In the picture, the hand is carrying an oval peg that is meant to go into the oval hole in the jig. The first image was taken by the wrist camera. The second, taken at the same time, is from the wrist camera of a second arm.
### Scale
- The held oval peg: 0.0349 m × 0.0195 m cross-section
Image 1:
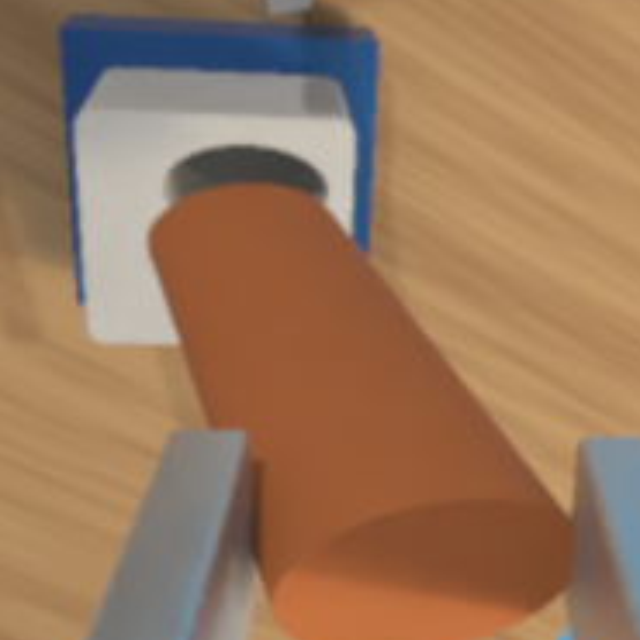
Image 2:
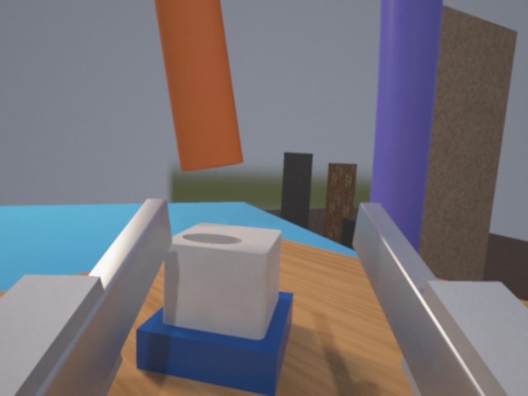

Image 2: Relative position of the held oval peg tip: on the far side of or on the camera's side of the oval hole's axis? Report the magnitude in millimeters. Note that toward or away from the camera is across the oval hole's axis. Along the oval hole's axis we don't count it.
camera's side, 2.9 mm

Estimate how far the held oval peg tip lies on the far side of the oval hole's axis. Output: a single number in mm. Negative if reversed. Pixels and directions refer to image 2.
-2.9

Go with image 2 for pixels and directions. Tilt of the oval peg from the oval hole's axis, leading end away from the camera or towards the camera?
towards

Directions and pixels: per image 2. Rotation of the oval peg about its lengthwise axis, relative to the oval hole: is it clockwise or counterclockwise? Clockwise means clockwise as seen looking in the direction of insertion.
counterclockwise

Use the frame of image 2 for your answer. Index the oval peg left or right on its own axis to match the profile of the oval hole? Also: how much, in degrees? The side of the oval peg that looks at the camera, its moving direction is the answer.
left, 3°

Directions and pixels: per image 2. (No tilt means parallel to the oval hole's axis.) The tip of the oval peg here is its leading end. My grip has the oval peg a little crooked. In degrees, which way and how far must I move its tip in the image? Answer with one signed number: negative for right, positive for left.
10°

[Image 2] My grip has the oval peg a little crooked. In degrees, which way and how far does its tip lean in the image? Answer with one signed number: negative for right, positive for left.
-10°

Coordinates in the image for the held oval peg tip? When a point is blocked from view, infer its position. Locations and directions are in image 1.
(243, 235)

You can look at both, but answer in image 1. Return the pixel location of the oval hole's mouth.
(246, 190)

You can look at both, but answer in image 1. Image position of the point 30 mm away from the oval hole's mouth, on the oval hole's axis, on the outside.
(244, 234)

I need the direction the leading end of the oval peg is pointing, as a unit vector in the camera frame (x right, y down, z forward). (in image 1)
[-0.30, -0.46, 0.83]

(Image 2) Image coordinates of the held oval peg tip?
(212, 167)

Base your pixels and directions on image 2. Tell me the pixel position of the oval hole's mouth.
(212, 238)

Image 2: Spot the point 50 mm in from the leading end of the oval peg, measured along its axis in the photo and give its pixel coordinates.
(197, 73)

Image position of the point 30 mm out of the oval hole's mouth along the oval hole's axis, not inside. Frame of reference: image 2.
(213, 185)

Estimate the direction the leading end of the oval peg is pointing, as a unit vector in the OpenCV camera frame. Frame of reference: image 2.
[0.14, 0.99, 0.06]

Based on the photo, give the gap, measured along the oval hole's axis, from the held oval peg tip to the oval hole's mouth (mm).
40.3 mm

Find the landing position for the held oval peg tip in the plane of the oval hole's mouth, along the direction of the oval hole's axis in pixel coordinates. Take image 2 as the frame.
(210, 239)

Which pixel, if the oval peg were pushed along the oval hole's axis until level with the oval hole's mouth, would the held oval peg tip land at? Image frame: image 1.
(245, 176)

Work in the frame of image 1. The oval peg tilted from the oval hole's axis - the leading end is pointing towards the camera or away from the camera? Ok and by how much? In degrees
towards, 1°
